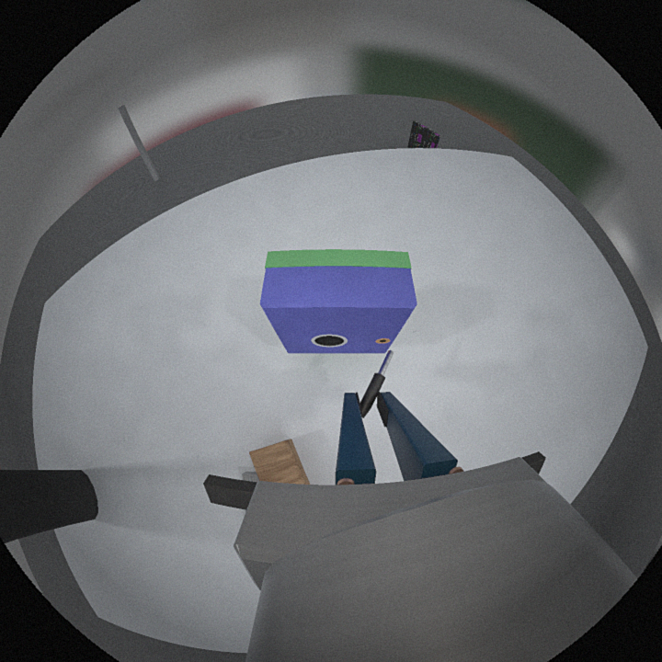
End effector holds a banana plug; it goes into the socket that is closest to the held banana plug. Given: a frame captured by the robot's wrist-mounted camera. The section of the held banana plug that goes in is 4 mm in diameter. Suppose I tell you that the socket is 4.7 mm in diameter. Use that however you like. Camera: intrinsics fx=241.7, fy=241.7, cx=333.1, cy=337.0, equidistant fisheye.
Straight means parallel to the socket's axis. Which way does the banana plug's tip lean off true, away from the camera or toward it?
Away

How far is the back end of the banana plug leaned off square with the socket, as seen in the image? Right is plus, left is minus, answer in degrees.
-26.7°

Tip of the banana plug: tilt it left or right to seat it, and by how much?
Left by 26.7°

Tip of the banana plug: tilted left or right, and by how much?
Right by 26.7°

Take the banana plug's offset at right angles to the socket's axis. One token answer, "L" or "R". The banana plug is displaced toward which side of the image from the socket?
R
